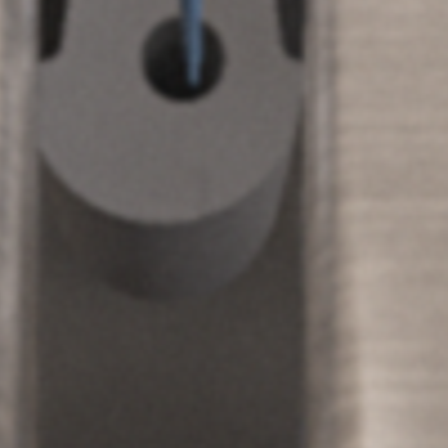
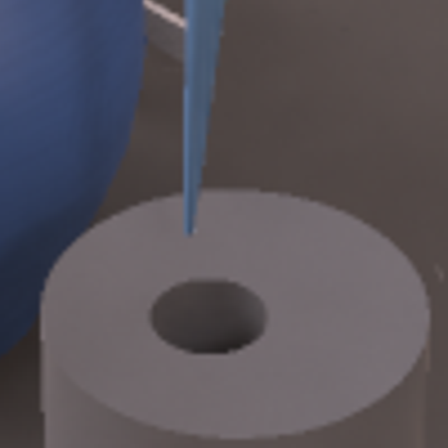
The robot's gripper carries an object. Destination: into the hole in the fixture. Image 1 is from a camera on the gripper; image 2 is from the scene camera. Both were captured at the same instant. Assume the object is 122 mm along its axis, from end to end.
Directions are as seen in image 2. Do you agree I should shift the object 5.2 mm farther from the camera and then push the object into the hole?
No. That move goes the wrong way. Tilt the object's upper end 3 degrees left and 8 degrees farther from the camera, pivoting on its bottom. Move the object 5.2 mm closer to the camera. Then slide it straight in.
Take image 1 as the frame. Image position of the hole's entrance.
(183, 58)
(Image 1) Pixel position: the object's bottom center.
(193, 80)
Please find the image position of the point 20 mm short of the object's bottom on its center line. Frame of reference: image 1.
(190, 9)
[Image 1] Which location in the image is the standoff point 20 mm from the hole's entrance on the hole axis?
(183, 10)
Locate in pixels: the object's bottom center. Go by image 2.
(188, 232)
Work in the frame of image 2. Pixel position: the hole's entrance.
(209, 316)
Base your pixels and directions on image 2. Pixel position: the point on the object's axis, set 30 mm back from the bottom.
(202, 33)
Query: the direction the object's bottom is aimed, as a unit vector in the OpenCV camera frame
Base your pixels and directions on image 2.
[-0.02, 0.74, 0.68]
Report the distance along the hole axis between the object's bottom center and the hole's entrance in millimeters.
7.5 mm
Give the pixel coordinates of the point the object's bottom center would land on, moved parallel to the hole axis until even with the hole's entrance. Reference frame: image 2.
(188, 285)
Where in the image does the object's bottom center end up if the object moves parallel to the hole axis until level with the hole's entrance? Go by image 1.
(193, 96)
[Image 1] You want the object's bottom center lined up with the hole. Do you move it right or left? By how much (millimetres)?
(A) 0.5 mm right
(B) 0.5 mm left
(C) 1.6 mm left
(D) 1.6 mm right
C
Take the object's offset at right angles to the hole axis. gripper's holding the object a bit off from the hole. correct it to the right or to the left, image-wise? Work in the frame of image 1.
to the left
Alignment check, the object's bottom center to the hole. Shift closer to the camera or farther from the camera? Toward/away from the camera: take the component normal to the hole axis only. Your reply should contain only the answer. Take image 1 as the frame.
farther
